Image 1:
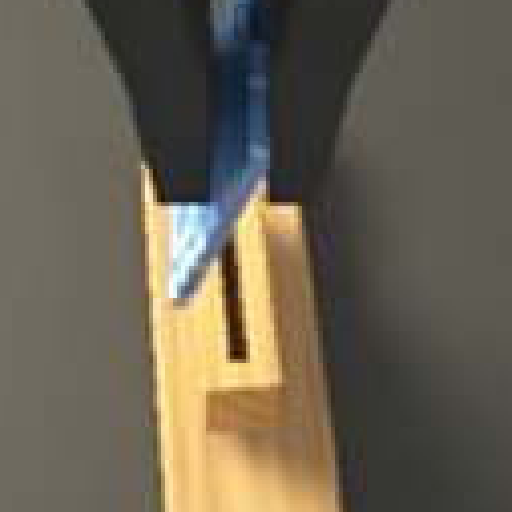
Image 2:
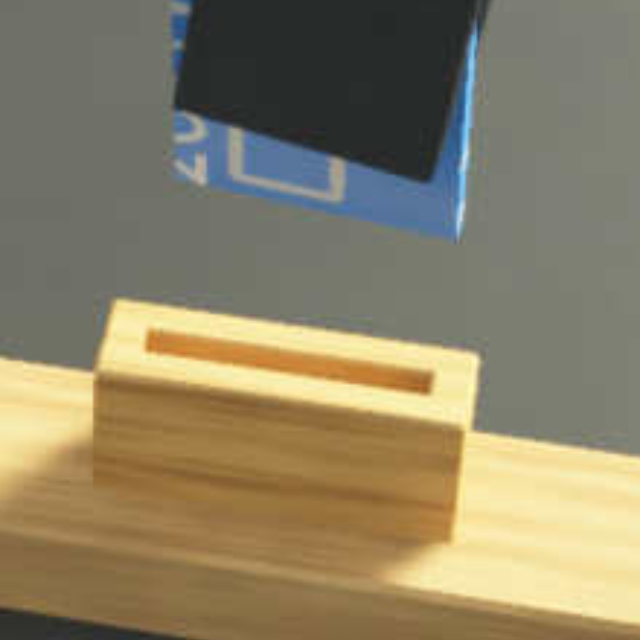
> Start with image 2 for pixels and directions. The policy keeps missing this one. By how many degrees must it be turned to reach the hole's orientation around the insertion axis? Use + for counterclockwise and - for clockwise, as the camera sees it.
5°
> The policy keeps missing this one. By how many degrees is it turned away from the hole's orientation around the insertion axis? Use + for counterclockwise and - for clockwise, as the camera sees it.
-5°
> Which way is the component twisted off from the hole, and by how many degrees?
Clockwise, 5°
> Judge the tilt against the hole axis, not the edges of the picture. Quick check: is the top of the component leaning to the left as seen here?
Yes.
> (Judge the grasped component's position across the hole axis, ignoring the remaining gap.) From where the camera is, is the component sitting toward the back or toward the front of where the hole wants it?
back
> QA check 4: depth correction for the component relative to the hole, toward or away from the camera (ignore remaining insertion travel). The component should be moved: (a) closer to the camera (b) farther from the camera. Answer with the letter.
a
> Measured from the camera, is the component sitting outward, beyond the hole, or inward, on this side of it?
Outward
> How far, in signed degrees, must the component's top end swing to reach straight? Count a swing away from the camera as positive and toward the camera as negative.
+15°
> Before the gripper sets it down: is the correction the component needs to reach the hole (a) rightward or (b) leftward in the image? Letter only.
b
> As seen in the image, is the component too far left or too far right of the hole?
Too far right
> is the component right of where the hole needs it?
yes
